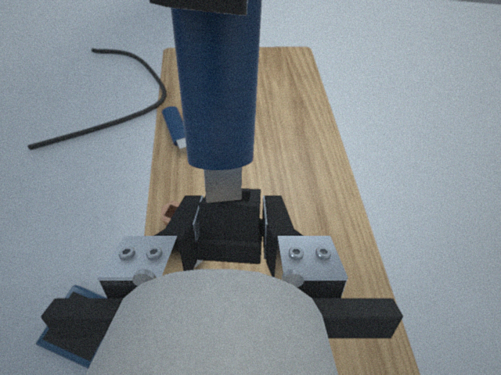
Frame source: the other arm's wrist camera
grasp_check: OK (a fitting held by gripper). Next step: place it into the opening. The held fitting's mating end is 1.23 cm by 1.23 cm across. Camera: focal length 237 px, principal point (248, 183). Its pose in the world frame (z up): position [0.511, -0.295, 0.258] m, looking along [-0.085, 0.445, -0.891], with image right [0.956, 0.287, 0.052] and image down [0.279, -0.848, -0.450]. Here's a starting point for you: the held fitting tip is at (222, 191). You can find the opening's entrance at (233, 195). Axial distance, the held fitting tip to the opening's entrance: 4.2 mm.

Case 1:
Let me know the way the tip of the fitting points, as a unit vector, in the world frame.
[0.15, -0.49, -0.86]

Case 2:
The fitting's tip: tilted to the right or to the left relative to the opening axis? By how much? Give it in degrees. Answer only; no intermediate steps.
0°

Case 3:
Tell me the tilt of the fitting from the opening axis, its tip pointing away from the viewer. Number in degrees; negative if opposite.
17

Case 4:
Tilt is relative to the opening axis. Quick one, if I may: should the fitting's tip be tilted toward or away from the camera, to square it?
Toward

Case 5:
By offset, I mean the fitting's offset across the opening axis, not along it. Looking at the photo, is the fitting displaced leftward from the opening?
Yes

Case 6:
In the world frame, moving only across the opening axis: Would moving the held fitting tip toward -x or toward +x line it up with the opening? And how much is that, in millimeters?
2 mm +x

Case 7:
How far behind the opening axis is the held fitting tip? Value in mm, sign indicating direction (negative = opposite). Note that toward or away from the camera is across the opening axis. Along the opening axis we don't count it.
-8

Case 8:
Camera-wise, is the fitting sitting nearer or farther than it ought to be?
nearer

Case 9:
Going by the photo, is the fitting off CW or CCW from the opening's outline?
It's off 17° CCW.

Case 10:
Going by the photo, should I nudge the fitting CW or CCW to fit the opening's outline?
Nudge it 17° CW.

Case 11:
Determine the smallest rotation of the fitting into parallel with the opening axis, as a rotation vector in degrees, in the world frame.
[-16, -5, 0]
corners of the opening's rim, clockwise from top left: (219, 189), (251, 191), (248, 202), (212, 200)
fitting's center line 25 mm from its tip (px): (220, 127)
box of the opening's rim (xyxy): [212, 189, 251, 202]
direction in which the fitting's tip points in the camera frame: [-0.04, 0.84, 0.53]
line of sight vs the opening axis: 72°
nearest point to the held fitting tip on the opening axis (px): (233, 185)
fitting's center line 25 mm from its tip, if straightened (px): (221, 123)
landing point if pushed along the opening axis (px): (222, 202)
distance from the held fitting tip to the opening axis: 9 mm
